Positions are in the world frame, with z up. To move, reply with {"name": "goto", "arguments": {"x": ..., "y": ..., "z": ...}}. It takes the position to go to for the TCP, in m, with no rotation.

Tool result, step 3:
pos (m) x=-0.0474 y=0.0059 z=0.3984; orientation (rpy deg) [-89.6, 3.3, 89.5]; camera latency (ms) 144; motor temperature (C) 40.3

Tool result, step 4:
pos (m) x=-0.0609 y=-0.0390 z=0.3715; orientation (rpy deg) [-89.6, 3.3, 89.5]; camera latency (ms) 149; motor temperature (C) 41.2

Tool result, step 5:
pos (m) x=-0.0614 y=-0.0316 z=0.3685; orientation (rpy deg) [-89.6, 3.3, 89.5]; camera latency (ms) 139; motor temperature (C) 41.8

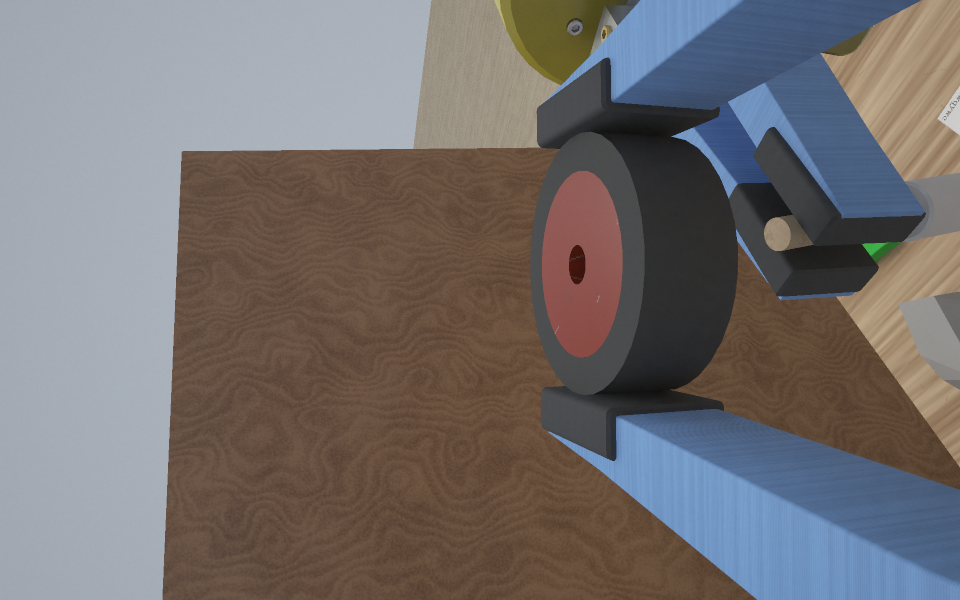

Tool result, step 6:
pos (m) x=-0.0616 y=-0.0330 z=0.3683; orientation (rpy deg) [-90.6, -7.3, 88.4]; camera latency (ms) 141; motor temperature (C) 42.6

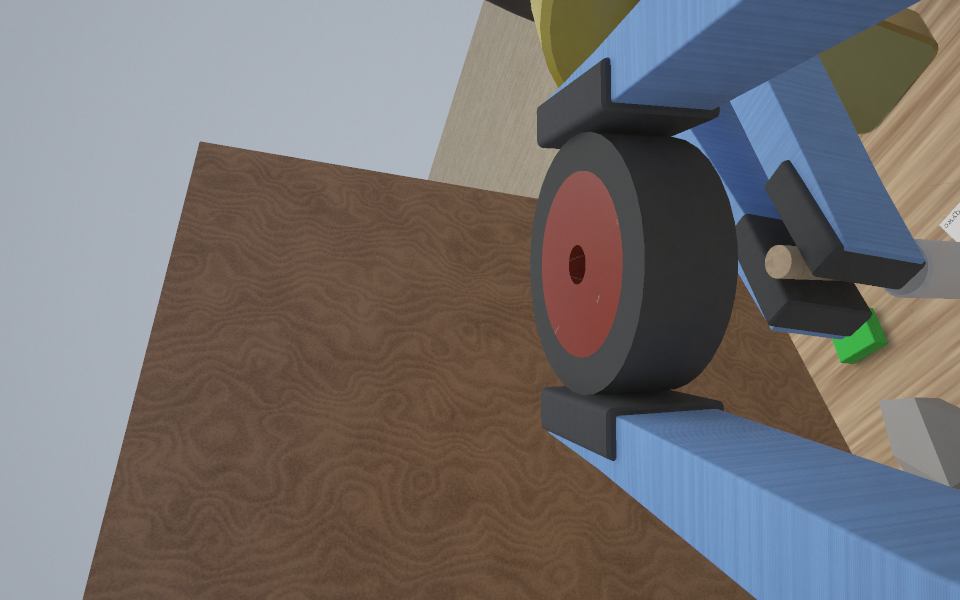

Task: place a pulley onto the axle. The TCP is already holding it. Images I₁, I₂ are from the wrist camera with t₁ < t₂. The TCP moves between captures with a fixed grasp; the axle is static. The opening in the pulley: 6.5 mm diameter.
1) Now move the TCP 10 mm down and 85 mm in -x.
{"name": "goto", "arguments": {"x": -0.1466, "y": -0.0330, "z": 0.3583}}
